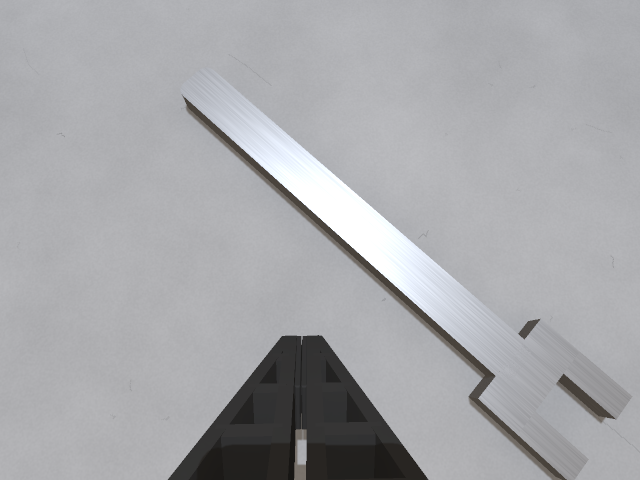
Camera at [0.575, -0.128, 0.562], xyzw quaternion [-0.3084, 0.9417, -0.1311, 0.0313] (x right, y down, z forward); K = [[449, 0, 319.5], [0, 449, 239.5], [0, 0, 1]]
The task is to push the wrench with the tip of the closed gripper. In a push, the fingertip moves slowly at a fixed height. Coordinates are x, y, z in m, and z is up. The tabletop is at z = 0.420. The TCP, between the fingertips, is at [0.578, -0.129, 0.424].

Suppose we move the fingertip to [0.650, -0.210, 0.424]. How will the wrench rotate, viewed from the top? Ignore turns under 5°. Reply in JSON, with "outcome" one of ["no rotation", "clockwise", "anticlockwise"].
{"outcome": "clockwise"}

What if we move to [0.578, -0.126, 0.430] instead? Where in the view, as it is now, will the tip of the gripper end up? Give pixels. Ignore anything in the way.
[296, 361]
